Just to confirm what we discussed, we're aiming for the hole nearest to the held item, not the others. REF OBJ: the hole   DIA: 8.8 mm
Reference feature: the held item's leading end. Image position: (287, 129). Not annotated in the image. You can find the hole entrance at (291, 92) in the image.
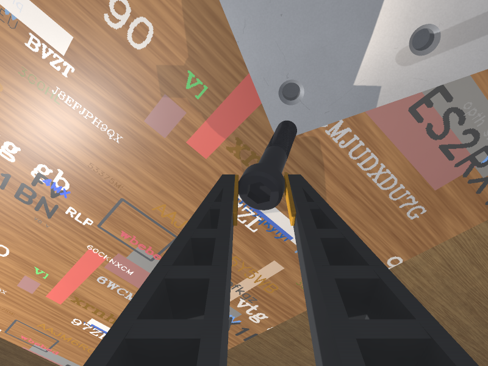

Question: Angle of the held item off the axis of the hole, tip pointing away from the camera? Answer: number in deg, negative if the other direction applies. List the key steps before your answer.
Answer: Tip at (287, 129)
30 mm back along its center line: (270, 166)
If it were straight, that would be at (287, 167)
The difference has a component of 2.0 px nearer to the camera
At about 2.86 px/mm, that's 2.0 / 2.86 = 0.7 mm
Its back end leans asin(0.7 / 30) = 1° that way, so its tip points further from the camera
So: 1

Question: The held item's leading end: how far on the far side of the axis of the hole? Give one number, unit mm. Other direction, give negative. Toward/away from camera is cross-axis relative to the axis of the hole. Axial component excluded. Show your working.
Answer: Tip at (287, 129), hole at (291, 92)
Gap along the axis ≈ 37.9 mm
Pushed straight in, it lands at (286, 99)
Its miss has a component of 6.9 px further from the camera
Scale that way ≈ 2.03 px/mm
Offset = 6.9 / 2.03 = 3.4 mm
So: 3.4

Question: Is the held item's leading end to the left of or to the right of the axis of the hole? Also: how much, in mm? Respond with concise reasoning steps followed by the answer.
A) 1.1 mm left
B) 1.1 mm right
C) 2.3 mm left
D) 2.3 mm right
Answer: Tip at (287, 129), hole at (291, 92)
Gap along the axis ≈ 37.9 mm
Pushed straight in, it lands at (286, 99)
Its miss has a component of 4.7 px to the left
Scale that way ≈ 2.06 px/mm
Offset = 4.7 / 2.06 = 2.3 mm
So: C

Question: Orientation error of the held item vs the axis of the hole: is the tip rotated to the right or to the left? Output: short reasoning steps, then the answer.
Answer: Tip at (287, 129)
30 mm back along its center line: (270, 166)
If it were straight, that would be at (287, 167)
The difference has a component of 16.7 px to the left
At about 3.29 px/mm, that's 16.7 / 3.29 = 5.1 mm
Its back end leans asin(5.1 / 30) = 10° that way, so its tip points to the right
So: right

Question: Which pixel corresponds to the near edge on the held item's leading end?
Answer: (286, 120)

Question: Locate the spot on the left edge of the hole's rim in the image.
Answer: (282, 93)

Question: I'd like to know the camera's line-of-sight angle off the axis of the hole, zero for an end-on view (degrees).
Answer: 16°

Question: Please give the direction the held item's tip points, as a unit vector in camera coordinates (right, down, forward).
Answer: [0.28, -0.52, 0.81]

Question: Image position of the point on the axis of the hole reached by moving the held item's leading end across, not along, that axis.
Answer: (292, 121)
